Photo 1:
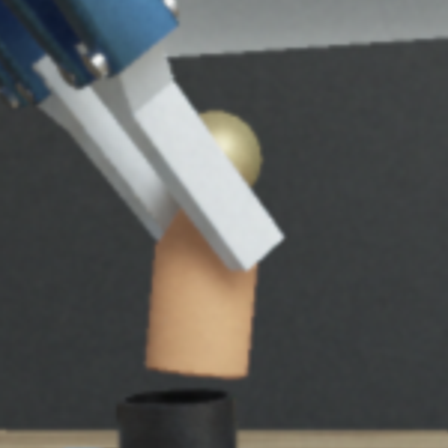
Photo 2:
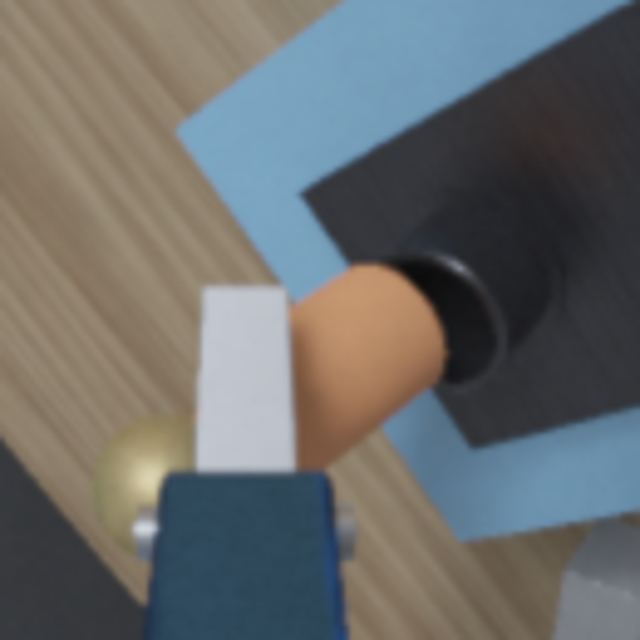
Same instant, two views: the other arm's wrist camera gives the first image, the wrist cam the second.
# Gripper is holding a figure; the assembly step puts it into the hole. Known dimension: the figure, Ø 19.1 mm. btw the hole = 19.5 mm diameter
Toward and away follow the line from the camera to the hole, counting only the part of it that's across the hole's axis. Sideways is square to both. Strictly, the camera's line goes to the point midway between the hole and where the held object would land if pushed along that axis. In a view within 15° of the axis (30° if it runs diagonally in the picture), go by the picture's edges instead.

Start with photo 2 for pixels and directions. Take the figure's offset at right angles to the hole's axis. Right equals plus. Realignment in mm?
4 mm
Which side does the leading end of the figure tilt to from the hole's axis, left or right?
right
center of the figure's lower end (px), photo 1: (195, 371)
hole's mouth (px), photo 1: (175, 397)
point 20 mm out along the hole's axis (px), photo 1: (170, 290)
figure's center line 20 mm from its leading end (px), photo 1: (205, 266)
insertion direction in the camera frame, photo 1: [0.04, 0.99, 0.13]
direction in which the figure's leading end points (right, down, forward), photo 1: [-0.09, 0.99, 0.07]
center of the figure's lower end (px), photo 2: (389, 327)
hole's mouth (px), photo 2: (432, 323)
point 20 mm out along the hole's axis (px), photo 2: (353, 408)
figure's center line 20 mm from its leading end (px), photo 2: (286, 402)
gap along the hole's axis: 4 mm
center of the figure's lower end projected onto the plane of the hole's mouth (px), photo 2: (406, 310)
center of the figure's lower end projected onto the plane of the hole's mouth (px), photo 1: (196, 395)
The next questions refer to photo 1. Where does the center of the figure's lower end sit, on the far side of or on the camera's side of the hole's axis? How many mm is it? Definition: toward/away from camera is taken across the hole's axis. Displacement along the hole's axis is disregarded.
1 mm to the far side
